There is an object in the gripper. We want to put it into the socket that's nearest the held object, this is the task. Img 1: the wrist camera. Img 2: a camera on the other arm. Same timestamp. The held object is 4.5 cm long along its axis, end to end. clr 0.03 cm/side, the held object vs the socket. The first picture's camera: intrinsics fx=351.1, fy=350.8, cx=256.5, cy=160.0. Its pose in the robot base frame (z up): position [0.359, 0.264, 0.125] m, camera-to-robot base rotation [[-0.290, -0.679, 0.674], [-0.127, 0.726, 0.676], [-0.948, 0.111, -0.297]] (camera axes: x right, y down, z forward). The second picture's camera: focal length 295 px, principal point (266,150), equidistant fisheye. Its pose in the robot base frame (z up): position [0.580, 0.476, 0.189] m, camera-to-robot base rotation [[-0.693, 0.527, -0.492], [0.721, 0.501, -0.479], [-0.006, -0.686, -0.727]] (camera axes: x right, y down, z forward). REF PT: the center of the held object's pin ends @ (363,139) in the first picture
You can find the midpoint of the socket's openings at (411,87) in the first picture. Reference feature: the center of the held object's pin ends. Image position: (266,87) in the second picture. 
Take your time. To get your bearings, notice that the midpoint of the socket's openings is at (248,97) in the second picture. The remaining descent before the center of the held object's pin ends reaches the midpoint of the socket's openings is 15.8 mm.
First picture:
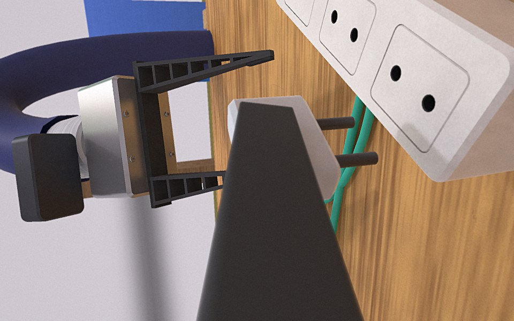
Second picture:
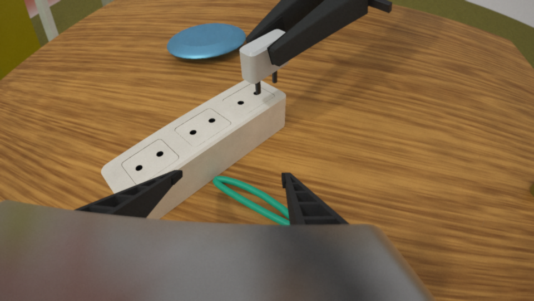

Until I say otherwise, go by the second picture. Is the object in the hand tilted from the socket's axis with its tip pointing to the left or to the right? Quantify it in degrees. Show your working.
Tip at (266,87)
30 mm back along its center line: (265,57)
If it were straight, that would be at (266,55)
The difference has a component of 0.9 px to the left
At about 1.33 px/mm, that's 0.9 / 1.33 = 0.7 mm
Its rear end leans asin(0.7 / 30) = 1° that way, so its tip points to the right
Final answer: Right, 1 degree
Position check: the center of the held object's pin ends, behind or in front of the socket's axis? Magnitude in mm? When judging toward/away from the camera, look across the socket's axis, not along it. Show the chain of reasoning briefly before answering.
The second picture: tip at (266,87), socket at (248,97)
The first picture: tip at (363,139), socket at (411,87)
Let g be the gap along the axis, d the offset away from the second picture's camera, and s the offset to the right in the second picture
s ≈ 15.4 mm
In the second picture it looks 7.8 mm out along the axis: 0.81 g + 0.59 d - 0.02 s = 7.8
In the first picture it looks 14.8 mm out along the axis: 0.75 g - 0.65 d - 0.14 s = 14.8
Solving: g = 15.8 mm, d = -7.9 mm
Final answer: In front, 7.9 mm
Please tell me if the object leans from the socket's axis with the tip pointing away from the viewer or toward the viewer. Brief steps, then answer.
If it were straight, the object would be seen about 56° from end-on
It's seen about 50° from end-on
Its rear end leans 56 - 50 = 6° toward the viewer, so its tip points away from the viewer
Final answer: Away
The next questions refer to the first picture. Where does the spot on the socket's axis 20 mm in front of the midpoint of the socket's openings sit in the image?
(360,90)
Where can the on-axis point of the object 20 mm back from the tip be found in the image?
(309,143)
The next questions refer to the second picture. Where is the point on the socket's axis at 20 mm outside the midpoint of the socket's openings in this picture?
(247,78)
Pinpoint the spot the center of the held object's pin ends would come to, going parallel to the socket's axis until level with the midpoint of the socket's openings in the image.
(266,102)
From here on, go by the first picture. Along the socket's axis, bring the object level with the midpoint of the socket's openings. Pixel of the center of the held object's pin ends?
(401,135)
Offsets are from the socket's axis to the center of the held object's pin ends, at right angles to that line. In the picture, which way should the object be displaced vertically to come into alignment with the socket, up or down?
Up
